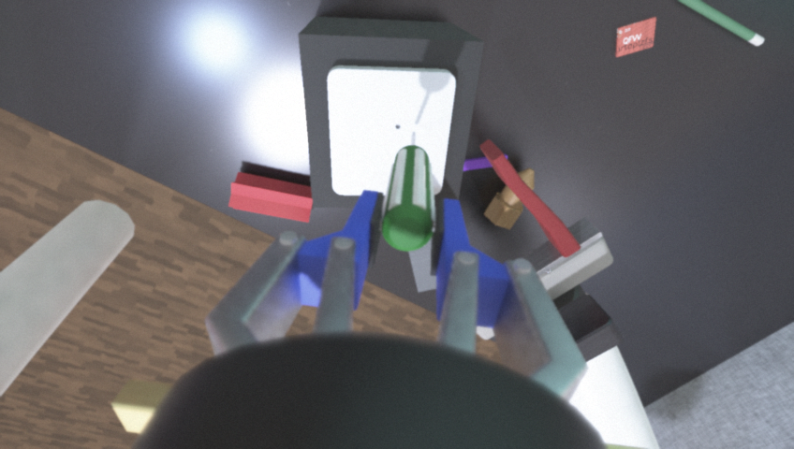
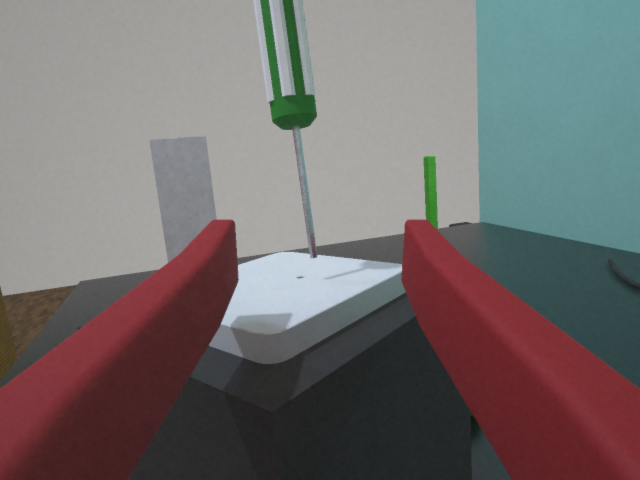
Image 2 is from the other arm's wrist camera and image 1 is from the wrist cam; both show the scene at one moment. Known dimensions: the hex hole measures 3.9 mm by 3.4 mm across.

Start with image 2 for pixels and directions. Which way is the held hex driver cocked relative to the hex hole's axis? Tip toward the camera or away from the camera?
toward

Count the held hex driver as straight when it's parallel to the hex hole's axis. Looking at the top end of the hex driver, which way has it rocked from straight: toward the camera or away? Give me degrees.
Away from the camera, 9.1°

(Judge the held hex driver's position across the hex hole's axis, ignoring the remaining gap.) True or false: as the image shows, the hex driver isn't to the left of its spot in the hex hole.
True

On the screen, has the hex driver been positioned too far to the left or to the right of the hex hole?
It has been positioned too far to the right.

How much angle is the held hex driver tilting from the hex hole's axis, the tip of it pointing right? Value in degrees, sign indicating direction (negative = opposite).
2.6

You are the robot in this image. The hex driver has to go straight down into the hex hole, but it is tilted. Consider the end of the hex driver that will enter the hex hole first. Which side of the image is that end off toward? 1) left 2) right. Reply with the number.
2

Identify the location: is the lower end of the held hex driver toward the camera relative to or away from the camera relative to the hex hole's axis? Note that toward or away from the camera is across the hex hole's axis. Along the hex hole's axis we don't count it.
toward

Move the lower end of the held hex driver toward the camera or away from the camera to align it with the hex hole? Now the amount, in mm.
away, 7 mm

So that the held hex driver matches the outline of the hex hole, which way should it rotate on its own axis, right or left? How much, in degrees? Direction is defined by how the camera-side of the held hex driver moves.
Can't tell exactly from this view: probably between 39.0 degrees left and 12.0 degrees right. A closer look or another angle would help.
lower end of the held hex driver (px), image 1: [413, 133]
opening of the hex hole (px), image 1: [398, 126]
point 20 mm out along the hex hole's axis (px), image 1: [400, 137]
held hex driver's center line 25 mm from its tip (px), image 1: [413, 144]
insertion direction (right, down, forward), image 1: [-0.07, -0.57, 0.82]
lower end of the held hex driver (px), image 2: [313, 258]
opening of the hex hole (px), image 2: [300, 277]
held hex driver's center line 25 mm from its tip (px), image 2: [305, 197]
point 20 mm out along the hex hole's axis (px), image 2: [295, 230]
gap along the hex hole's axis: 9 mm
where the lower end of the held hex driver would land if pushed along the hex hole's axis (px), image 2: [315, 280]
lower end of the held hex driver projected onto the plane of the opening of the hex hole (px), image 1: [412, 128]

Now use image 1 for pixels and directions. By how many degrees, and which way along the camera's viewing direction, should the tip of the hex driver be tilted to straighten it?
7.3° toward the camera

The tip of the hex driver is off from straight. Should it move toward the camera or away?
toward
